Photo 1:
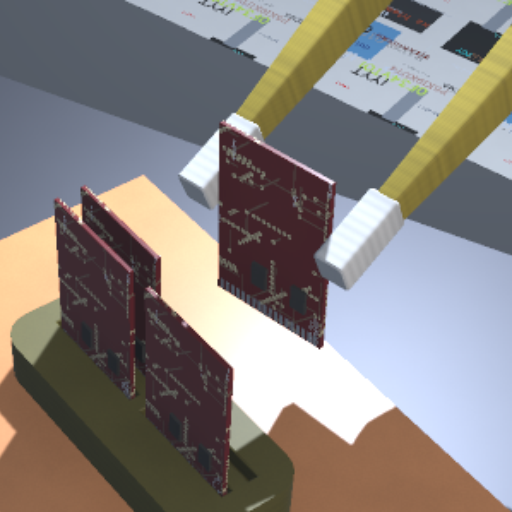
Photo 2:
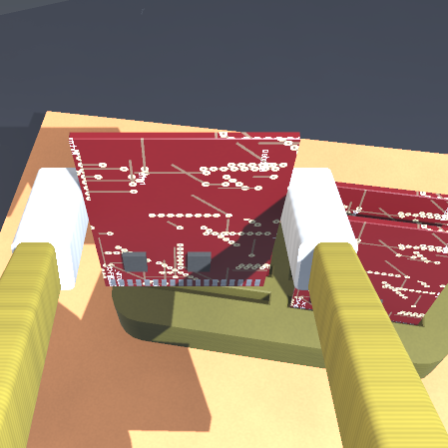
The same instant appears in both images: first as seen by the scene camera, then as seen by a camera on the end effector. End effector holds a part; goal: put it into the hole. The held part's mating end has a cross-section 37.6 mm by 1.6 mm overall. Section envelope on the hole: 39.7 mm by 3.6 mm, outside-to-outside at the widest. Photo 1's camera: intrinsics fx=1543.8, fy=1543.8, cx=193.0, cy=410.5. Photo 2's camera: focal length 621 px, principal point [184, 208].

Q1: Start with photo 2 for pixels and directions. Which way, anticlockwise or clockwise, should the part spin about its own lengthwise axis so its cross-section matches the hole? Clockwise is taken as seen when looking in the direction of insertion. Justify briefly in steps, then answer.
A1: Across its leading end, its midline runs from [106, 283] to [263, 283]
Matched to the hole, that would run from [108, 271] to [262, 295]
So it's rolled about 10° anticlockwise
Final answer: clockwise
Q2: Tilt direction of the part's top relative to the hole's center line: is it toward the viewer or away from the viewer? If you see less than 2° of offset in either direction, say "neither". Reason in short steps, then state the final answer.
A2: If it were straight, the part would be seen about 26° from end-on
It's seen about 25° from end-on
Its top leans 26 - 25 = 1° toward the viewer, so its leading end points away from the viewer
Final answer: neither
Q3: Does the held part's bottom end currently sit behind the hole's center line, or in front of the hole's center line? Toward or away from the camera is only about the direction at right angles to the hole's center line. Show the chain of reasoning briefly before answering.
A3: Photo 2: leading end at [184, 283], hole at [205, 289]
Photo 1: leading end at [269, 316], hole at [210, 435]
Let g be the gap along the axis, d the offset away from photo 2's camera, and s the offset to the right in photo 2
s ≈ -5.4 mm
In photo 2 it looks 1.5 mm out along the axis: 0.42 g + 0.91 d + 0.03 s = 1.5
In photo 1 it looks 33.7 mm out along the axis: 0.65 g - 0.59 d + 0.47 s = 33.7
Solving: g = 40.5 mm, d = -16.8 mm
Final answer: in front
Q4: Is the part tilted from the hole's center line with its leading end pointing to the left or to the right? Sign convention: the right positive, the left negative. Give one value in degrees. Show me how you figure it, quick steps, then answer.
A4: Leading end at [184, 283]
50 mm back along its center line: [184, 158]
If it were straight, that would be at [172, 156]
The difference has a component of 12.3 px to the right
At about 5.84 px/mm, that's 12.3 / 5.84 = 2.1 mm
Its top leans asin(2.1 / 50) = 2° that way, so its leading end points to the left
Final answer: -2
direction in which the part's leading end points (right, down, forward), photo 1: [0.01, 0.69, 0.73]
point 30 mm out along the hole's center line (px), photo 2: [203, 241]
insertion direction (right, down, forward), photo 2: [0.04, 0.54, 0.84]
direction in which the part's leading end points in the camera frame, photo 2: [0.00, 0.53, 0.85]
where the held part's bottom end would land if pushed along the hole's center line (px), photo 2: [190, 342]
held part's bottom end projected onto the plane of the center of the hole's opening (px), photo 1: [261, 412]
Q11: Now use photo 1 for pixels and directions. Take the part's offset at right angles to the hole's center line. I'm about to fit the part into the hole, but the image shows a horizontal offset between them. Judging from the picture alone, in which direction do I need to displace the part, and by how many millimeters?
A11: Left, 14.6 mm.
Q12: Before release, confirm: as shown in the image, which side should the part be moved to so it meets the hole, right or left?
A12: Left
